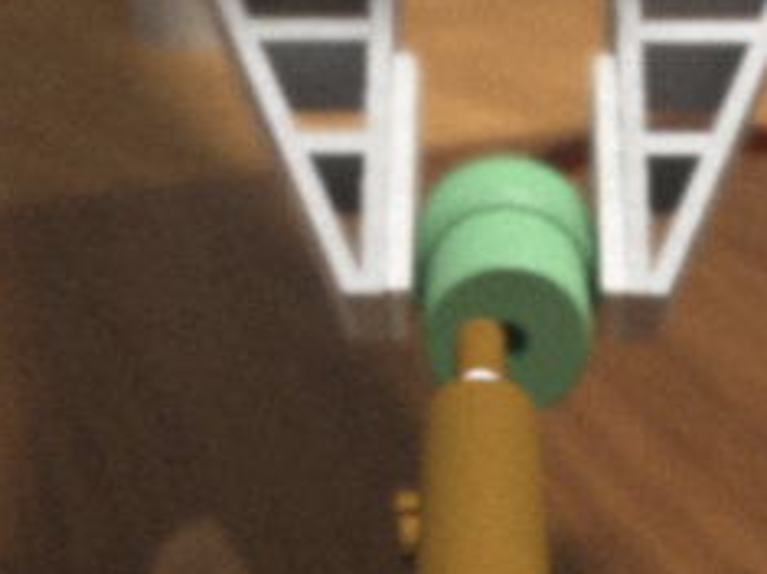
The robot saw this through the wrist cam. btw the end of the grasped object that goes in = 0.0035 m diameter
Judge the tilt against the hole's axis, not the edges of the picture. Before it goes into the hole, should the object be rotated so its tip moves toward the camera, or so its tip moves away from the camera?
It should be rotated so its tip moves away from the camera.
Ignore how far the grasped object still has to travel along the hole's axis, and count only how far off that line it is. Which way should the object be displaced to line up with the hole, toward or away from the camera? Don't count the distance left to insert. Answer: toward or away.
away
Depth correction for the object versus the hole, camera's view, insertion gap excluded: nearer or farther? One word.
farther
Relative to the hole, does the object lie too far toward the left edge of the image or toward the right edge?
It lies too far toward the left edge.
